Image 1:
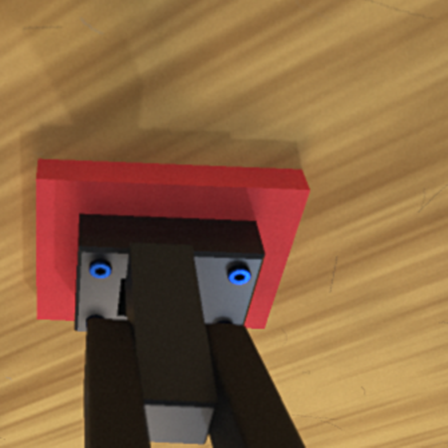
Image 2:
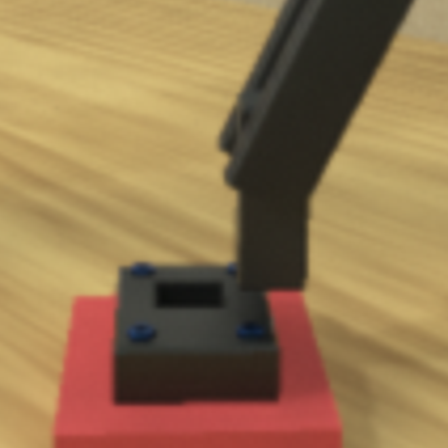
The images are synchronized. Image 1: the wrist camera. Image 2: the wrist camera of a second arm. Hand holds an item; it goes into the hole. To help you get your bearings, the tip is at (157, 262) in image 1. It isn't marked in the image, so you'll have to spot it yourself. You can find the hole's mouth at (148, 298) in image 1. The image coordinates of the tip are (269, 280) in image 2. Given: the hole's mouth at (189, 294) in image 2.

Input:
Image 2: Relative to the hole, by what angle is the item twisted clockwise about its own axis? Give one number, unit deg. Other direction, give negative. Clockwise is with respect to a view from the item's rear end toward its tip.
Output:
0

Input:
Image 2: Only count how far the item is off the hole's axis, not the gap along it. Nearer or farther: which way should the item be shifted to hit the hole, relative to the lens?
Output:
Nearer
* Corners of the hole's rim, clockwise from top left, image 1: (120, 277), (182, 280), (174, 318), (116, 316)
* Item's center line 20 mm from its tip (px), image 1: (165, 337)
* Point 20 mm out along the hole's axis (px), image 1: (154, 371)
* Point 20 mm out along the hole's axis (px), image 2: (189, 203)
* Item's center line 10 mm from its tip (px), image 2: (271, 235)
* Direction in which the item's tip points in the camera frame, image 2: [-0.02, 0.94, 0.35]
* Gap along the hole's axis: 3.1 mm
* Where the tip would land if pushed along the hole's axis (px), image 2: (269, 294)
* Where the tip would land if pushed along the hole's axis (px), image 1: (156, 252)
